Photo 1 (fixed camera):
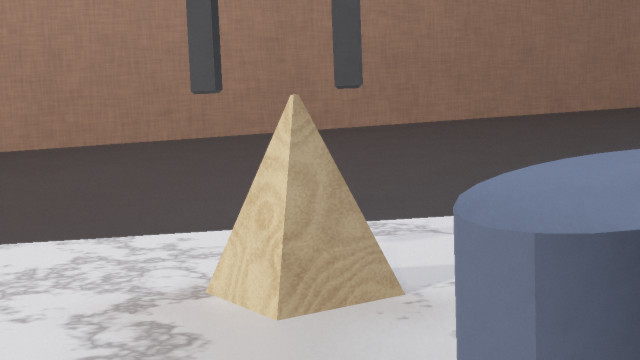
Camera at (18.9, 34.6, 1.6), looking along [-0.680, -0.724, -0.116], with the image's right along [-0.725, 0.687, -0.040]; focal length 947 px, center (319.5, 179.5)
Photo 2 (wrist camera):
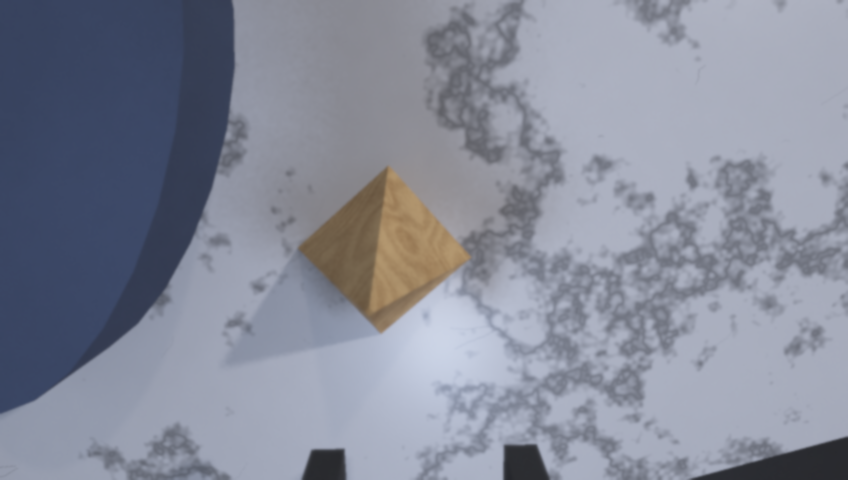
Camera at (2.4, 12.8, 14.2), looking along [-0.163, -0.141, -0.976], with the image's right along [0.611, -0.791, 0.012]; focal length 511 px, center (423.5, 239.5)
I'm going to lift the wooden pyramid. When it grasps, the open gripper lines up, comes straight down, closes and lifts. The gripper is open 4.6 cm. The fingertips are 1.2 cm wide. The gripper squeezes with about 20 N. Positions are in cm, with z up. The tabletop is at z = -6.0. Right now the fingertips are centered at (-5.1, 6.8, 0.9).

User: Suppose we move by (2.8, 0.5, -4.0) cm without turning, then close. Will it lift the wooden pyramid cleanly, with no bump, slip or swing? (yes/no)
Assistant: no
